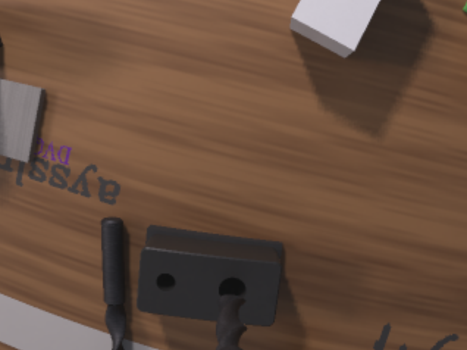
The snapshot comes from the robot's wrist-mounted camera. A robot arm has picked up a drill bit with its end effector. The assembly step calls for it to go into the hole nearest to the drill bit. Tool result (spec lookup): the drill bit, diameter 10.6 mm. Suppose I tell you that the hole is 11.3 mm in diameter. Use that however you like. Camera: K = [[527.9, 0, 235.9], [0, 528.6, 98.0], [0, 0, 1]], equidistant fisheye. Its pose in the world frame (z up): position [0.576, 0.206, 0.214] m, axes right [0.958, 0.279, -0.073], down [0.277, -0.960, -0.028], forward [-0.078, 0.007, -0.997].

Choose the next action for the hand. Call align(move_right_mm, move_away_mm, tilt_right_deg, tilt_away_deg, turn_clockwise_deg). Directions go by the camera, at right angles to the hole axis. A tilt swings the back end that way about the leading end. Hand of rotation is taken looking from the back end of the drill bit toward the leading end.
align(0.1, 0.2, 0, 0, 0)
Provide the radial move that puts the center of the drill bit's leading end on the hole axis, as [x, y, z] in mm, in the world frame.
[0.1, -0.2, 0.0]
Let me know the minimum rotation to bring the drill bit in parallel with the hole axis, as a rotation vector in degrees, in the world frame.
[0, 0, 0]
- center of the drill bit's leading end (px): (232, 300)
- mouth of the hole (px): (232, 290)
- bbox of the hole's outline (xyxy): [218, 277, 246, 302]
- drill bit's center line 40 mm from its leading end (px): (231, 344)
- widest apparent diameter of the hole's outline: 28 px
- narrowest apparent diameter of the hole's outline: 25 px
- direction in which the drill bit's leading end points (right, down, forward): [0.00, 0.02, 1.00]
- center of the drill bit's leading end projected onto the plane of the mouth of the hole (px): (232, 289)
